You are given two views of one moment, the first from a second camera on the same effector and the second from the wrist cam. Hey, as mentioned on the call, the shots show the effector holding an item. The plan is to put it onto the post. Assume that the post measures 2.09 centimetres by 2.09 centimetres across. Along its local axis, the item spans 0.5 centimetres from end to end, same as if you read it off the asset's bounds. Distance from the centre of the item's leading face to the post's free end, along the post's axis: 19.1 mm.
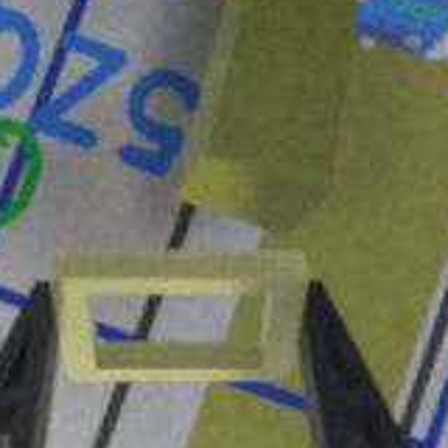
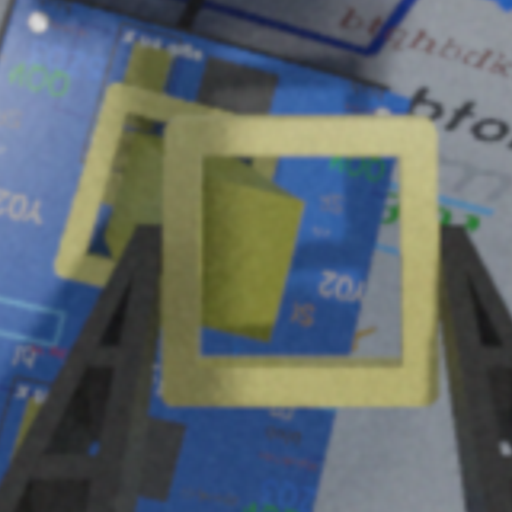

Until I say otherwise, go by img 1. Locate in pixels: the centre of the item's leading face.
(178, 305)
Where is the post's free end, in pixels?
(248, 195)
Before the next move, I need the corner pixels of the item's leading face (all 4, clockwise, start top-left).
(51, 248), (306, 248), (287, 353), (70, 353)
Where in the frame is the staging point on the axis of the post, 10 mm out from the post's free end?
(237, 252)
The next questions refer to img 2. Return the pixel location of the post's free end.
(223, 255)
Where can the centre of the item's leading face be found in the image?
(300, 251)
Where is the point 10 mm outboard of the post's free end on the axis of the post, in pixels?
(235, 269)
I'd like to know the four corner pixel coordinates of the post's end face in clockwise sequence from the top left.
(177, 168), (305, 202), (269, 343), (137, 311)
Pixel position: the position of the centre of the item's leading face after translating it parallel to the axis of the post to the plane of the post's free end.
(271, 228)
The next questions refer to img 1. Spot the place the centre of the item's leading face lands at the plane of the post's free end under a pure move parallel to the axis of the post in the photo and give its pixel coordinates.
(205, 195)
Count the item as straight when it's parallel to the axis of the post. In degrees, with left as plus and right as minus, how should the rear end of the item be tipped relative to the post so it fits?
+13.3°
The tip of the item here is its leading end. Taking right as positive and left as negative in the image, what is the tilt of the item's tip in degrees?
-13.3°
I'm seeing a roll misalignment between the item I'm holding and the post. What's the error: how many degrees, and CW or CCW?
16.0° CCW
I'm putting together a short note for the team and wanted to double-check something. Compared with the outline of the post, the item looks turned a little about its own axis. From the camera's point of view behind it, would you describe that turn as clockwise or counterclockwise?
Counterclockwise
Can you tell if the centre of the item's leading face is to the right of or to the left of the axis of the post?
left
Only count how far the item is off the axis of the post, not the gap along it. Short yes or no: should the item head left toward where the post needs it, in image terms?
No
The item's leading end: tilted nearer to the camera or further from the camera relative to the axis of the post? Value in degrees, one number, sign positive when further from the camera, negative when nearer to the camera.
5.3
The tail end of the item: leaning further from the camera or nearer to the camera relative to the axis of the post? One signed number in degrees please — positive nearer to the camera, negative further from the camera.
5.3
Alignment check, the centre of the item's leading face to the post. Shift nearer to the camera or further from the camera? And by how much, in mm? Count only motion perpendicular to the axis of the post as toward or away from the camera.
nearer, 4.1 mm
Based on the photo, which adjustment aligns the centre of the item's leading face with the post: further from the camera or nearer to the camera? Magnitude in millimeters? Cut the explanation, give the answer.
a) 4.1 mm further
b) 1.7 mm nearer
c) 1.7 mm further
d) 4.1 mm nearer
d
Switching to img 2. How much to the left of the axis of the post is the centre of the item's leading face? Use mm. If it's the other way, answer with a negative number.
-7.4
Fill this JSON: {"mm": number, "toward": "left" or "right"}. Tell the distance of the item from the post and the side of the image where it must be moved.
{"mm": 7.4, "toward": "left"}
